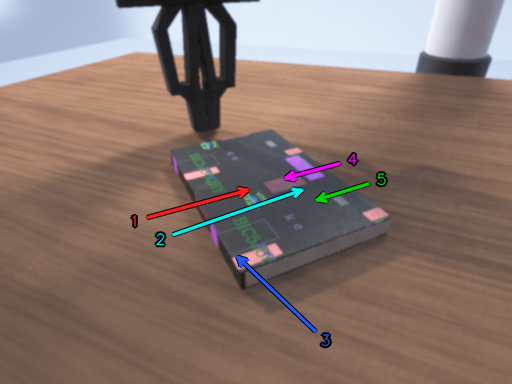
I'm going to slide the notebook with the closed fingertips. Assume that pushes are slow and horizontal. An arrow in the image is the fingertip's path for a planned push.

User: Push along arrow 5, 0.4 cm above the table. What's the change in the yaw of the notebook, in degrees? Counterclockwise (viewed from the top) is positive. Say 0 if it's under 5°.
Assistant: -15
